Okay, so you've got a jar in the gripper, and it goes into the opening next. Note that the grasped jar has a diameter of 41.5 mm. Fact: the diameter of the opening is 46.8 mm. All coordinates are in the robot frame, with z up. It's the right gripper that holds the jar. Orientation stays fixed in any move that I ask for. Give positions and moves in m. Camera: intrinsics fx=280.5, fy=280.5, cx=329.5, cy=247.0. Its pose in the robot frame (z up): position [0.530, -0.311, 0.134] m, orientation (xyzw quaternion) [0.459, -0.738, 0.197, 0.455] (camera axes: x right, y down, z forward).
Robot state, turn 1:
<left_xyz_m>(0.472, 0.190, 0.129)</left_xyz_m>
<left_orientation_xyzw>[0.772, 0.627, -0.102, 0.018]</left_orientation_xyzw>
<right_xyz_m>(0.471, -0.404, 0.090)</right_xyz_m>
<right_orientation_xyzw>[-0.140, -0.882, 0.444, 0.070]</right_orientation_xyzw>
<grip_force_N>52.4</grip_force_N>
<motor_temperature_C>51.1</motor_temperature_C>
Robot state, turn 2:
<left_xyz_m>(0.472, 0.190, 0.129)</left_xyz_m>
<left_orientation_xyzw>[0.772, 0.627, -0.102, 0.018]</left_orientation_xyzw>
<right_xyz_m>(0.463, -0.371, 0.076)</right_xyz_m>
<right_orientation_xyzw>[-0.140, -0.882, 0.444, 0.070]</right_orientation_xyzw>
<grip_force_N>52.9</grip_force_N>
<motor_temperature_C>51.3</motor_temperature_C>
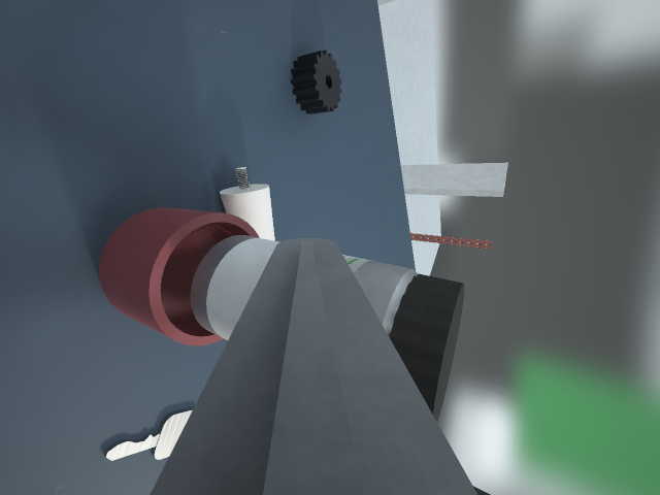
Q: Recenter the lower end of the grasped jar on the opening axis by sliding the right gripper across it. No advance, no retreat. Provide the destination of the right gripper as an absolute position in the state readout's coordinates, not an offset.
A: (0.467, -0.367, 0.076)
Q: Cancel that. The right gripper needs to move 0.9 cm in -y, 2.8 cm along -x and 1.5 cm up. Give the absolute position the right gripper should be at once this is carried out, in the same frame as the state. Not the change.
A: (0.435, -0.380, 0.091)
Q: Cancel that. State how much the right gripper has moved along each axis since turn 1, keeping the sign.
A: (-0.008, 0.033, -0.014)
